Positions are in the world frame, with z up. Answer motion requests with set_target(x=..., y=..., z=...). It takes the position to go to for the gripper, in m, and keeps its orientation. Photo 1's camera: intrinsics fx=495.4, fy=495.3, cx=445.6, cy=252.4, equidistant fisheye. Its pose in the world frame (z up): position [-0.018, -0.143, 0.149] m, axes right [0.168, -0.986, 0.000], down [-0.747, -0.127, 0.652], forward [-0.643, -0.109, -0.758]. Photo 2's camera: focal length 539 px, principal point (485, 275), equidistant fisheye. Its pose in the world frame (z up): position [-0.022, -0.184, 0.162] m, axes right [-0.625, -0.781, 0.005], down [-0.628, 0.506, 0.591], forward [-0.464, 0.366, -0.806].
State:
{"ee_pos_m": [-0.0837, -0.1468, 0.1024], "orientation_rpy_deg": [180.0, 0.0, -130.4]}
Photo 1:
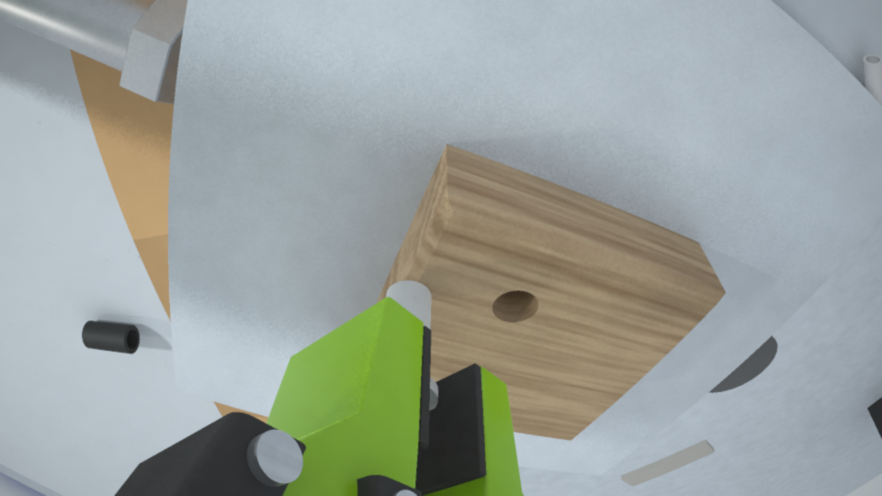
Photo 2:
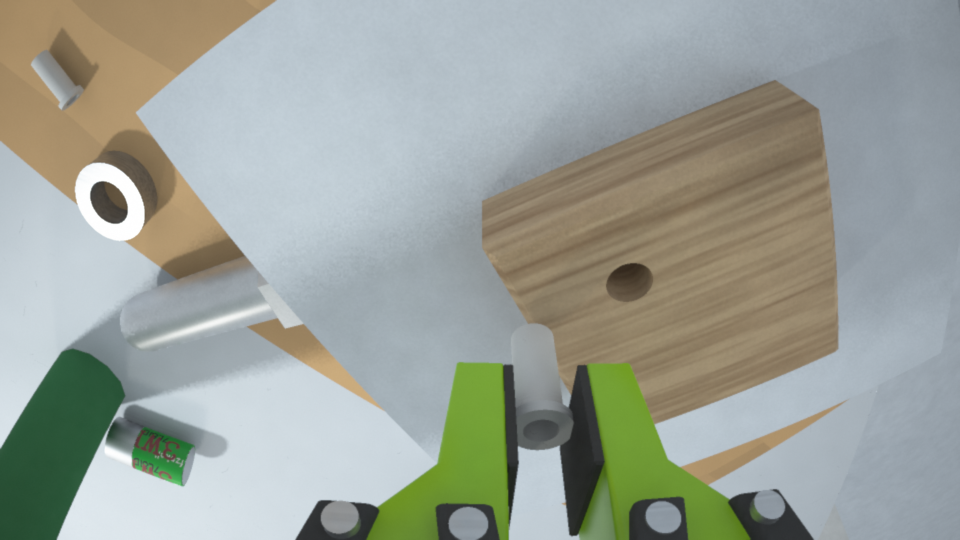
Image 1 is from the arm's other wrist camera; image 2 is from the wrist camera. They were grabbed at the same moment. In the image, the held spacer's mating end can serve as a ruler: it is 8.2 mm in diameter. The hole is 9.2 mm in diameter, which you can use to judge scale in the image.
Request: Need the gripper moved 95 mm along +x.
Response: set_target(x=0.0113, y=-0.1468, z=0.1024)
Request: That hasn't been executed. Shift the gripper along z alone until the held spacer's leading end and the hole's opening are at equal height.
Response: set_target(x=-0.0837, y=-0.1468, z=0.0992)
